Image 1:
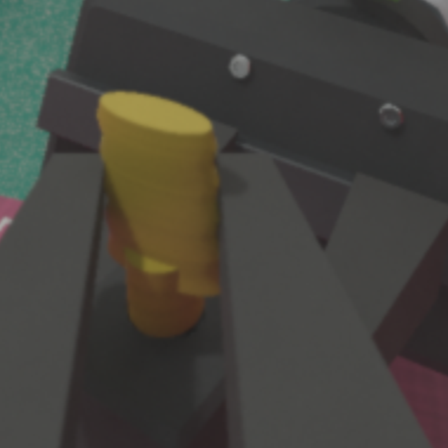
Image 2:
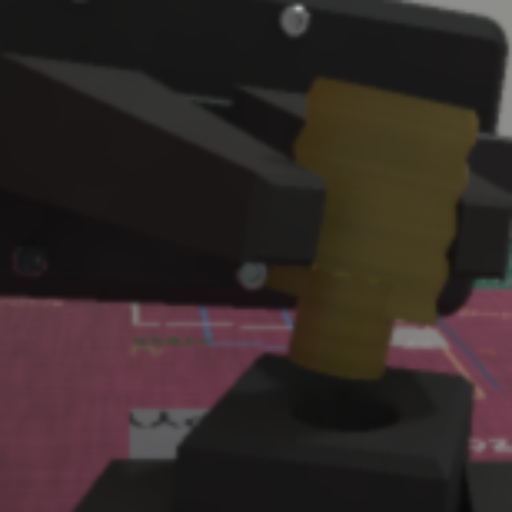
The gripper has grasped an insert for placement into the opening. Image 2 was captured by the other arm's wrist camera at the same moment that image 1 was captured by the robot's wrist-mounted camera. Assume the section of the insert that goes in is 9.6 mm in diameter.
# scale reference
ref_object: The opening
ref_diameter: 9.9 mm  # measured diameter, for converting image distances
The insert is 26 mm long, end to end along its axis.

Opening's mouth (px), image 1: (164, 308)
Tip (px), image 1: (166, 307)
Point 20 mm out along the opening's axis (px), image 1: (185, 162)
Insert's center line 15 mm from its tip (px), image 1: (159, 198)
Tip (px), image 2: (334, 366)
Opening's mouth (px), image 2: (346, 410)
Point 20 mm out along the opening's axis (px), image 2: (361, 194)
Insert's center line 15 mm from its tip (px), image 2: (369, 209)
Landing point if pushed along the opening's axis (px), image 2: (332, 397)
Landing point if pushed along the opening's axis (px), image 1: (163, 329)

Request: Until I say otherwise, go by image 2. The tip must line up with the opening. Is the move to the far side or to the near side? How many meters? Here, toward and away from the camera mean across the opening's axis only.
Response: 0.0033 m to the near side

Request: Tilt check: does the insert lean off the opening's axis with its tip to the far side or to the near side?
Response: Near side

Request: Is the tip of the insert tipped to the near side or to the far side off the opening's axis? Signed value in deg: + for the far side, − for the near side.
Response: -8

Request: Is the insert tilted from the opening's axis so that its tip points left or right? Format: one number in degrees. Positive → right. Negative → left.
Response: -9

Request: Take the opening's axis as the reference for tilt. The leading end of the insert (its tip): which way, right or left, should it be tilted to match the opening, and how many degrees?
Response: Right, 9°
